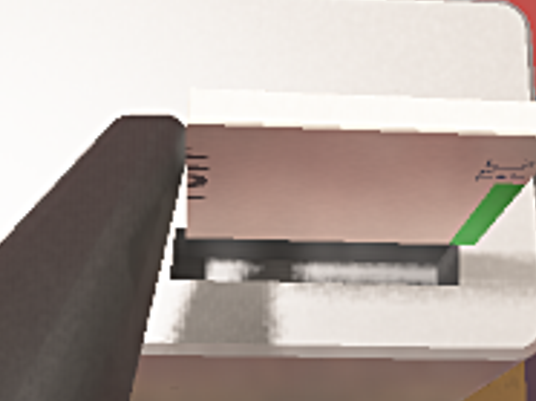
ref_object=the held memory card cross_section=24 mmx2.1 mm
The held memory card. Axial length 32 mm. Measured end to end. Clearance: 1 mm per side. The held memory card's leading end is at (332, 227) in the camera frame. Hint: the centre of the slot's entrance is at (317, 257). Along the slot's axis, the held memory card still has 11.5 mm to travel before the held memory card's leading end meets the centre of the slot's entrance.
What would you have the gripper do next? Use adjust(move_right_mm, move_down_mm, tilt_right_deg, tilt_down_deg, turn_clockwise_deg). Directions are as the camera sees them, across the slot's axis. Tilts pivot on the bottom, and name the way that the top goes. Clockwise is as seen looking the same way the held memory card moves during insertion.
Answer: adjust(-0.2, 0.0, 0, 0, 0)
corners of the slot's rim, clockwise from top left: (174, 227), (458, 235), (460, 286), (169, 279)
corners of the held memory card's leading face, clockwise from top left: (188, 210), (473, 218), (474, 245), (185, 237)
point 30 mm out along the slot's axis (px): (354, 169)
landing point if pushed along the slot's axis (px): (320, 256)
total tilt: 0°
